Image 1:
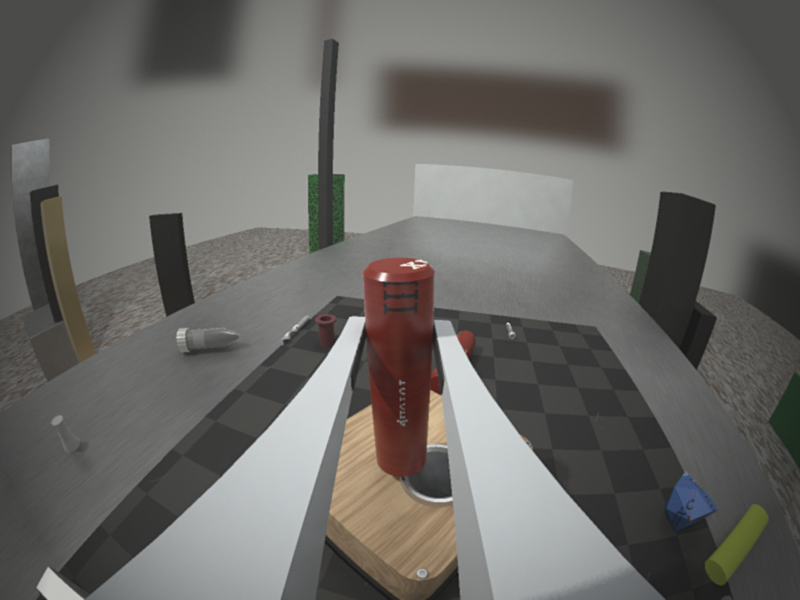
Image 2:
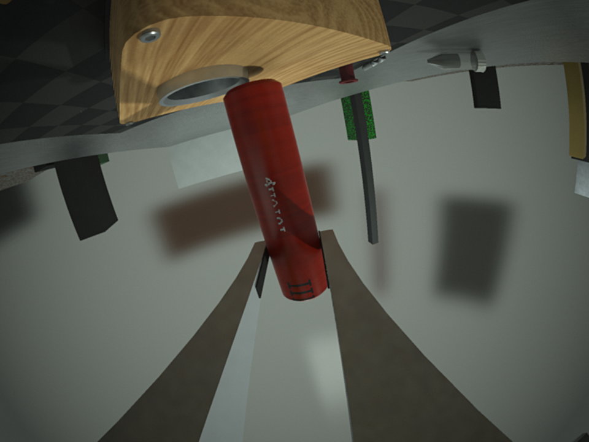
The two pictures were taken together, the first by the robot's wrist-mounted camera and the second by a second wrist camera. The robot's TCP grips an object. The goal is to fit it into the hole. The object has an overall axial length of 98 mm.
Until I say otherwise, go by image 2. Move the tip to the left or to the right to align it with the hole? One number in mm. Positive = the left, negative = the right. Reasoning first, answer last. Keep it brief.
Tip at [251, 86], hole at [204, 92]
Gap along the axis ≈ 2.4 mm
Pushed straight in, it lands at [249, 81]
Its miss has a component of 47.0 px to the right
Scale that way ≈ 2.48 px/mm
Offset = 47.0 / 2.48 = 19.0 mm
Answer: 19.0
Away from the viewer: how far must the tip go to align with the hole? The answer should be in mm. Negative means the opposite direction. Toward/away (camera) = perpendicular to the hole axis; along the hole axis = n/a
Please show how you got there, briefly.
Image 2: tip at [251, 86], hole at [204, 92]
Image 1: tip at [401, 459], hole at [438, 471]
Let g be the gap along the axis, d the offset away from image 2's camera, and s the offset to the right in image 2
s ≈ 19.0 mm
In image 2 it looks 2.1 mm out along the axis: 0.98 g + 0.22 d - 0.02 s = 2.1
In image 1 it looks 2.4 mm out along the axis: 0.61 g + 0.79 d + 0.02 s = 2.4
Solving: g = 2.4 mm, d = 0.7 mm
Answer: -0.7
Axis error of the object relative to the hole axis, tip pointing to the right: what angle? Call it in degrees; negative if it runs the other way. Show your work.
Tip at [251, 86]
50 mm back along its center line: [281, 199]
If it were straight, that would be at [275, 200]
The difference has a component of 5.4 px to the right
At about 2.28 px/mm, that's 5.4 / 2.28 = 2.4 mm
Its rear end leans asin(2.4 / 50) = 3° that way, so its tip points to the left
Answer: -3
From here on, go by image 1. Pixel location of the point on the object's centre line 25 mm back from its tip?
[400, 425]
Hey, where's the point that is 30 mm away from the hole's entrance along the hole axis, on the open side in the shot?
[445, 430]
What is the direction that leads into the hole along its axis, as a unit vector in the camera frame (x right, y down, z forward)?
[-0.04, 0.93, 0.37]
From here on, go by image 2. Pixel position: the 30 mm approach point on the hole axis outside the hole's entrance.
[220, 161]
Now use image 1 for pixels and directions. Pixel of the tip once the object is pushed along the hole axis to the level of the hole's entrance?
[401, 462]
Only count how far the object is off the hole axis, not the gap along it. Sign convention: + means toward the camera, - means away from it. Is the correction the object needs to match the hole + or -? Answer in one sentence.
The correction is +.
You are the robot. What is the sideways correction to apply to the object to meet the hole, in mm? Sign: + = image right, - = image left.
+18.8 mm
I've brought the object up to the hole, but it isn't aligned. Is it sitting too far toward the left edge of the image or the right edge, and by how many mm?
The left edge, 18.8 mm
